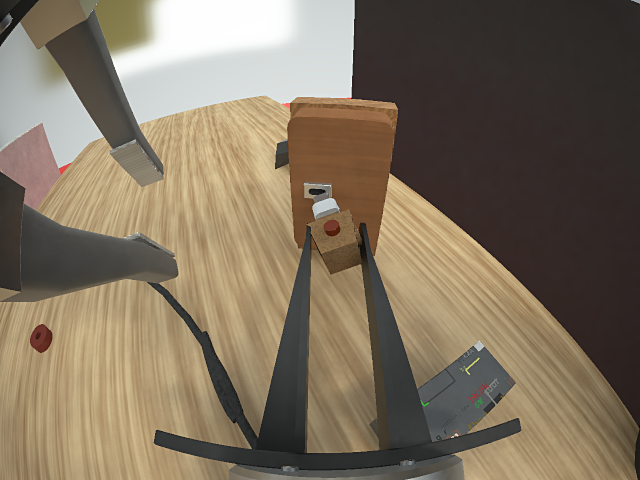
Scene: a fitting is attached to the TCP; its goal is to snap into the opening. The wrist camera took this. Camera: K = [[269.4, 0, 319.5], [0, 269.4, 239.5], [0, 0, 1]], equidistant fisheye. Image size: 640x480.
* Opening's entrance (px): (317,192)
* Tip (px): (320,196)
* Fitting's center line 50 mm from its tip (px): (340,252)
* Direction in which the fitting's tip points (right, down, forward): [-0.20, -0.68, 0.71]
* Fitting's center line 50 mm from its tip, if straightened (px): (306,249)
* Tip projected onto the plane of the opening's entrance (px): (321,193)

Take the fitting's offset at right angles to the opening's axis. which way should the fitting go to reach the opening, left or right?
left

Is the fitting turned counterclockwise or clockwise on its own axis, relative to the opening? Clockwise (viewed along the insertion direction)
Counterclockwise

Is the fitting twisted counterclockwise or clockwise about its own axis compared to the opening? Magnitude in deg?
Counterclockwise, 17 deg

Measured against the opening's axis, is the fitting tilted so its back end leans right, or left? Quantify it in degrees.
Right, 20 deg

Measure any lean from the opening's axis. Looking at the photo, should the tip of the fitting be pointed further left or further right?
It should be pointed further right.

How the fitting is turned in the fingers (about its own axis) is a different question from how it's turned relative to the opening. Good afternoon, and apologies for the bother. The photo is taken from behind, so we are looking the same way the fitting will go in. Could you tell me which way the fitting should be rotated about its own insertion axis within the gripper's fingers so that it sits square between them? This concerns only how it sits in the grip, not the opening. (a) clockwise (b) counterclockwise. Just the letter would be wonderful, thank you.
a
